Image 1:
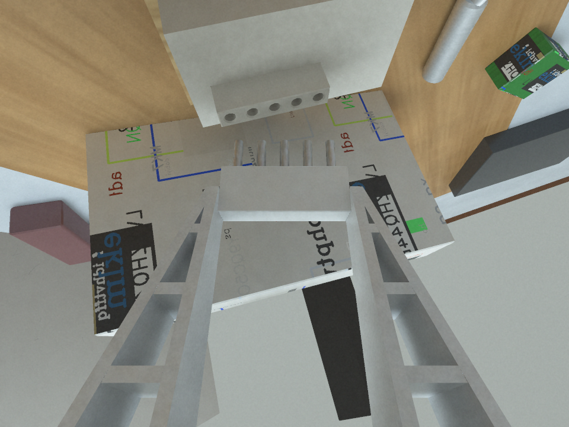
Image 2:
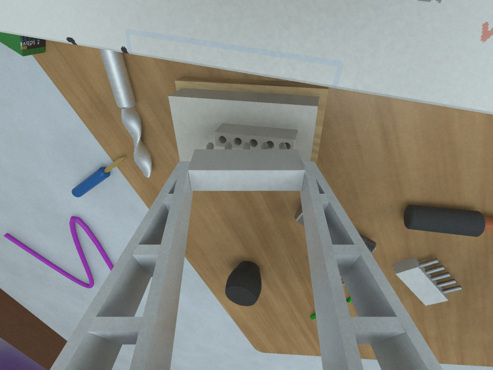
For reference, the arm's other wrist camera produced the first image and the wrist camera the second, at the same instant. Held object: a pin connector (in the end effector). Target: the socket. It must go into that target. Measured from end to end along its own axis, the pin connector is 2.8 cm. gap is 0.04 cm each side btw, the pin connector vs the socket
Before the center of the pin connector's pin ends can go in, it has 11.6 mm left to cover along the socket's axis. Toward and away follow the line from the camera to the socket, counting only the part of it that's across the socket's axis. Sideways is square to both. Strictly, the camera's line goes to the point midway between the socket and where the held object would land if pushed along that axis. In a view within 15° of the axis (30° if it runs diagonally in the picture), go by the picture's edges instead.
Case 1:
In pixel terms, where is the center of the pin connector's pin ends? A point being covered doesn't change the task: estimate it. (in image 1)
(284, 142)

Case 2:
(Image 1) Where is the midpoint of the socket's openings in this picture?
(275, 108)

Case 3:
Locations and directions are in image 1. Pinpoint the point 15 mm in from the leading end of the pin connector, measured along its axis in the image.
(284, 180)

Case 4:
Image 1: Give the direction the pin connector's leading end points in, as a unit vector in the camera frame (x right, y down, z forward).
[0.00, -0.93, 0.36]

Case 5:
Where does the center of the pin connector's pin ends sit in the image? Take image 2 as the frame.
(246, 145)

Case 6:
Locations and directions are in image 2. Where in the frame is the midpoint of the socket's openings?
(253, 143)

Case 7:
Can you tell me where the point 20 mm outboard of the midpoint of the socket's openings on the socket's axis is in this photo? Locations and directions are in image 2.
(242, 163)

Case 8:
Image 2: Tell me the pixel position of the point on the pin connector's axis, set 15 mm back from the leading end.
(246, 162)

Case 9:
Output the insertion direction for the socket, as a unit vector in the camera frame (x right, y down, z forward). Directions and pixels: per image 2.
[0.26, -0.55, 0.79]

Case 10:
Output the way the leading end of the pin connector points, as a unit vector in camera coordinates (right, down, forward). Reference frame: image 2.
[0.00, -0.57, 0.82]

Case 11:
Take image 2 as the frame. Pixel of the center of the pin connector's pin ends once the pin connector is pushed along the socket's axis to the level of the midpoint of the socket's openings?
(252, 135)

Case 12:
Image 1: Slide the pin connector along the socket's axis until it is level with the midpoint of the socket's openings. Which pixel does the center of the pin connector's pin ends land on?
(276, 116)

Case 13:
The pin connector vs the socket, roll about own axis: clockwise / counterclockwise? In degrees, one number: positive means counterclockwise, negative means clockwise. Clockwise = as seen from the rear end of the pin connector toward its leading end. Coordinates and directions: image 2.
-1

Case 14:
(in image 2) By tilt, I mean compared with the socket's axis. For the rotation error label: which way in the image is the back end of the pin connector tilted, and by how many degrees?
Right, 14°

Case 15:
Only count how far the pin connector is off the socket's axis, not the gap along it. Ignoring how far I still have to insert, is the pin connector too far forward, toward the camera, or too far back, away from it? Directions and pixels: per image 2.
It's too far forward.

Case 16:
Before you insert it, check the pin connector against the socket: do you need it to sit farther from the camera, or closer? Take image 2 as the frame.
Farther
